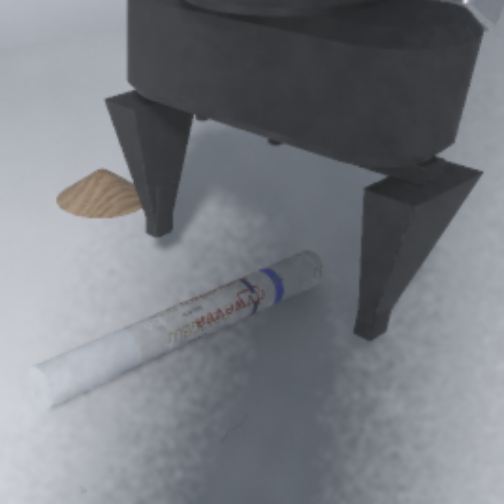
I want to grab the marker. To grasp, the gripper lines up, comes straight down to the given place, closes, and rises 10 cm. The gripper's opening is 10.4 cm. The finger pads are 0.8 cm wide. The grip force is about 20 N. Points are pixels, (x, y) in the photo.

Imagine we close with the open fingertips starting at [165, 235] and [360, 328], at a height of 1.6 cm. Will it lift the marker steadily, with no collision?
No.
